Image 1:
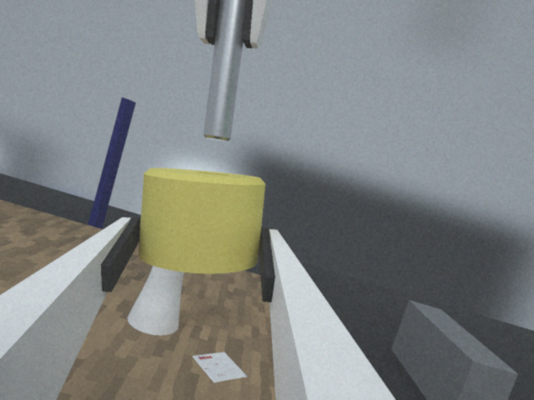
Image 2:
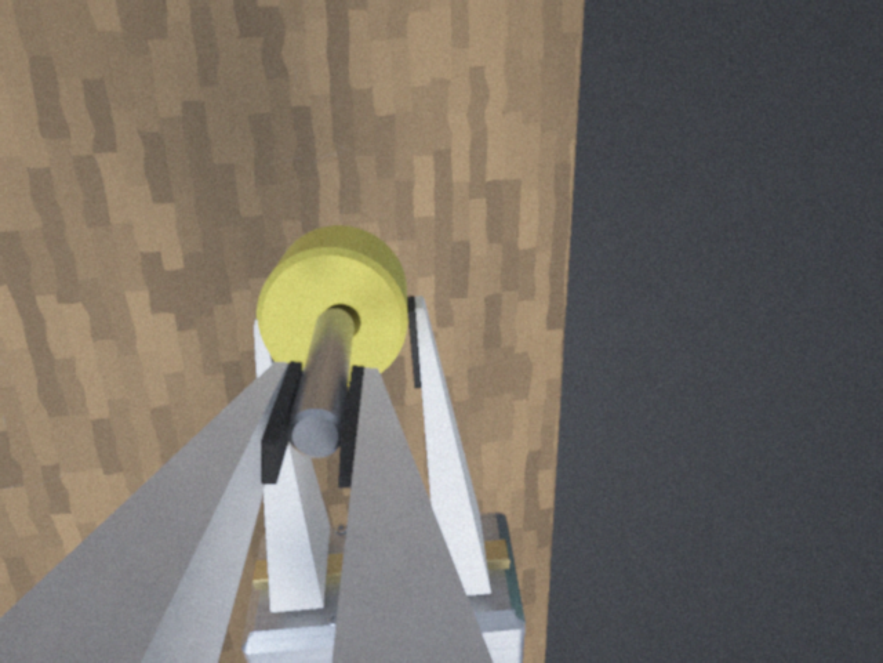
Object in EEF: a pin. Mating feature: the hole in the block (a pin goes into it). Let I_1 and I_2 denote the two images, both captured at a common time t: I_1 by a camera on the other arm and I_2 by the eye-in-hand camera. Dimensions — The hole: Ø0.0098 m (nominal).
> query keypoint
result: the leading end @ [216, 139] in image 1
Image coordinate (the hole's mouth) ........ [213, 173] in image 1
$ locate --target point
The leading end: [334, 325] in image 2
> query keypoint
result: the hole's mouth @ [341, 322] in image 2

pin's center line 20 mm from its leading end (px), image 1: [224, 75]
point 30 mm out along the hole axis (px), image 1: [222, 75]
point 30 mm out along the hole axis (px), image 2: [327, 373]
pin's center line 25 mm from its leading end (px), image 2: [327, 368]
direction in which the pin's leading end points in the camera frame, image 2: [-0.09, -0.34, 0.93]
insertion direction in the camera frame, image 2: [-0.05, -0.36, 0.93]
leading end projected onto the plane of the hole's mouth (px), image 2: [339, 310]
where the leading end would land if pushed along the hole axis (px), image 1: [213, 173]
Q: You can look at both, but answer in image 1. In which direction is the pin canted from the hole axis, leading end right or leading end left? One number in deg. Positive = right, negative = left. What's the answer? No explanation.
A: -2
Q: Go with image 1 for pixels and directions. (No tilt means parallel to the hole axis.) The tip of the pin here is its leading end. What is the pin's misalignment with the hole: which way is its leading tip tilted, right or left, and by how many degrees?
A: Left, 2 degrees
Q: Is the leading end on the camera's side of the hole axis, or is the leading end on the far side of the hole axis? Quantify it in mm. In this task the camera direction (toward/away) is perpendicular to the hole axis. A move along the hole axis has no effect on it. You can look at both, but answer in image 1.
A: 3.2 mm to the far side
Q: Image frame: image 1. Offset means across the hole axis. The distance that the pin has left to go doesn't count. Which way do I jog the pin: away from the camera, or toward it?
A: toward
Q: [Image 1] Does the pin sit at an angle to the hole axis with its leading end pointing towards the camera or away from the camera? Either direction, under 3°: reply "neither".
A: neither
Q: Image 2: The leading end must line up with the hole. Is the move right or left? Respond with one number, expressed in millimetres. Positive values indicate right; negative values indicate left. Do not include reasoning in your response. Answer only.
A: 1.3
